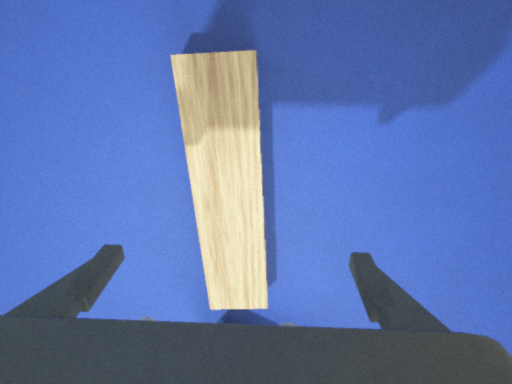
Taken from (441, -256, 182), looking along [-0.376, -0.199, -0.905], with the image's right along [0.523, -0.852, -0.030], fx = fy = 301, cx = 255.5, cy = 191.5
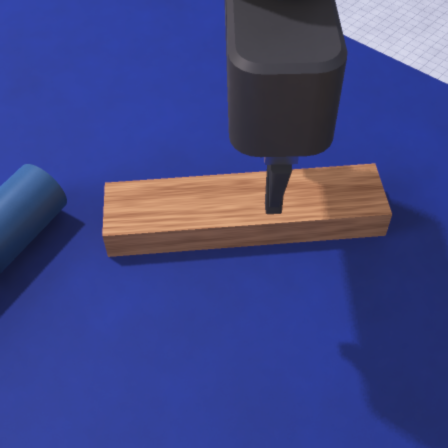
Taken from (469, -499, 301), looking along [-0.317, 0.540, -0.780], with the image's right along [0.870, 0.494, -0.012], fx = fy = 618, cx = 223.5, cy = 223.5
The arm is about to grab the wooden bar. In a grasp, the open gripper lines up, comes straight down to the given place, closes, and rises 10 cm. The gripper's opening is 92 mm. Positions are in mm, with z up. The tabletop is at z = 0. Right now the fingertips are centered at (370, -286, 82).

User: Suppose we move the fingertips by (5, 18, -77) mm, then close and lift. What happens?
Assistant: It's held firmly, and lifts cleanly.

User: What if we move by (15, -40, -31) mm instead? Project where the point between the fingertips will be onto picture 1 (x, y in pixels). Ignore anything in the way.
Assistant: (325, 233)

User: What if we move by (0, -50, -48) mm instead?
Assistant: (317, 243)

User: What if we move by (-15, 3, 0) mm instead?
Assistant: (213, 277)
